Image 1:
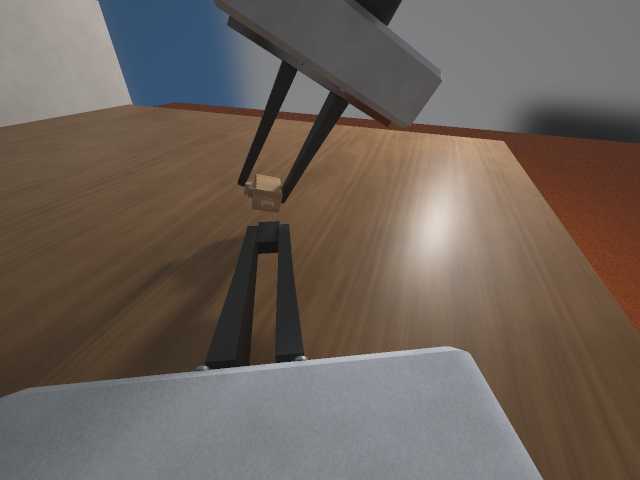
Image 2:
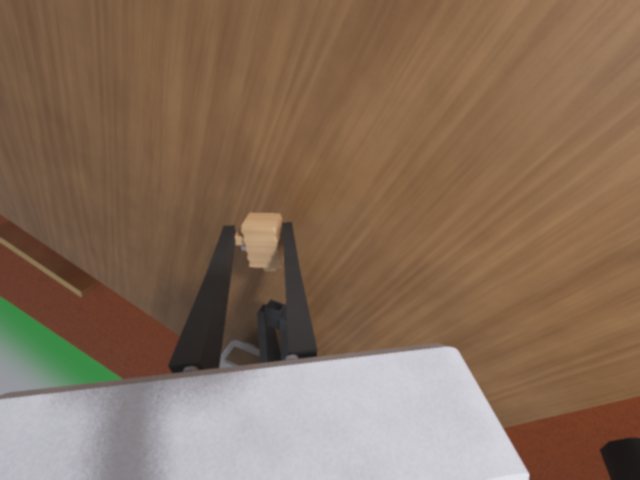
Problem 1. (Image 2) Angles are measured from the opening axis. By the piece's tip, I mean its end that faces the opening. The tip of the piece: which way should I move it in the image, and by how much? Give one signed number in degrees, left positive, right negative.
2.8°

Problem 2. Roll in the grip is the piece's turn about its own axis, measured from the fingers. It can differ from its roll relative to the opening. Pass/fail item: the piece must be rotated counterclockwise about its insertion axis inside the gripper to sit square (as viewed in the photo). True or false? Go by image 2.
True

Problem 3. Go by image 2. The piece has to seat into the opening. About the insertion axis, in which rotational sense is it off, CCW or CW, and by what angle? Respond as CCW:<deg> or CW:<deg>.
CCW:15.7

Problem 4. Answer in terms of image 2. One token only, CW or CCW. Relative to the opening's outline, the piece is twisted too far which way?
CCW

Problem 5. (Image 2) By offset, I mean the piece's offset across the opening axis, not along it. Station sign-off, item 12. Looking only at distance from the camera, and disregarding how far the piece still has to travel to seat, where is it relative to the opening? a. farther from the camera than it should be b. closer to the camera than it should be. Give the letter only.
a

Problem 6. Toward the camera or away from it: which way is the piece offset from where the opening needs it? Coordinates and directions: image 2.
Away

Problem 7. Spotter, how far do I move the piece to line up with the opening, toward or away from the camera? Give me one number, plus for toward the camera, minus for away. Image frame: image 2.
+5.4 mm

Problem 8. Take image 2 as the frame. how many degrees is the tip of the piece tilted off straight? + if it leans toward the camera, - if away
+2.8°
